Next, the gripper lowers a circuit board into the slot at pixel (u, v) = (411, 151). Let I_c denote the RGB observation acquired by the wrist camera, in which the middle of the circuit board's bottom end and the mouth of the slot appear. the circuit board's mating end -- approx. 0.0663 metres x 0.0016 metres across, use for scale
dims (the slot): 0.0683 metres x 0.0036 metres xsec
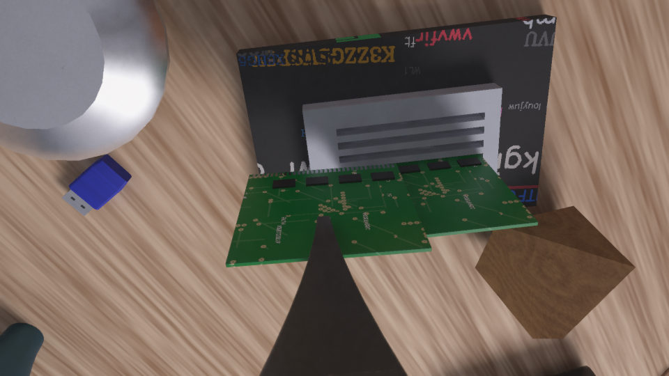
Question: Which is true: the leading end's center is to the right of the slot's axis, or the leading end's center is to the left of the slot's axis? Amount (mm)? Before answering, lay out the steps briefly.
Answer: Leading end at x=323, y=170, slot at x=411, y=151
Gap along the axis ≈ 10.5 mm
Pushed straight in, it lands at x=322, y=161
Its miss has a component of 88.1 px to the left
Scale that way ≈ 2.13 px/mm
Offset = 88.1 / 2.13 = 41.4 mm
So: 41.4 mm left
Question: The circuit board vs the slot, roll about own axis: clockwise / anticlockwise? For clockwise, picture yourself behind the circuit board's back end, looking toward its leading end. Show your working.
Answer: Across its leading end, its midline runs from x=252, y=176 to x=393, y=165
Matched to the slot, that would run from x=252, y=178 to x=393, y=162
So it's rolled about 2° clockwise
So: Clockwise
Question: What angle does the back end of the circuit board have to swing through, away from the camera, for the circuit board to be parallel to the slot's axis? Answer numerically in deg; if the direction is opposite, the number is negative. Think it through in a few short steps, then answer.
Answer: If it were straight, the circuit board would be seen about 24° from end-on
It's seen about 24° from end-on
Its back end leans 24 - 24 = 0°
So: 0
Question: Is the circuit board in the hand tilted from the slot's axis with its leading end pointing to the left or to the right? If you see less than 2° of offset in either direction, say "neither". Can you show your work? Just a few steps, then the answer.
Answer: Leading end at x=323, y=170
30 mm back along its center line: x=325, y=201
If it were straight, that would be at x=325, y=201
The difference has a component of 0.0 px to the left
At about 2.52 px/mm, that's 0.0 / 2.52 = 0.0 mm
Its back end leans asin(0.0 / 30) = 0° that way
So: neither
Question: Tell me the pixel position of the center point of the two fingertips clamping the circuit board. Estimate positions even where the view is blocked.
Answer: x=324, y=224
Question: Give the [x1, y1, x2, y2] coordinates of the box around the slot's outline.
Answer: [338, 139, 483, 163]
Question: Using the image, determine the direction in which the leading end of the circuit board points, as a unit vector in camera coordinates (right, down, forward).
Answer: [-0.05, -0.45, 0.89]
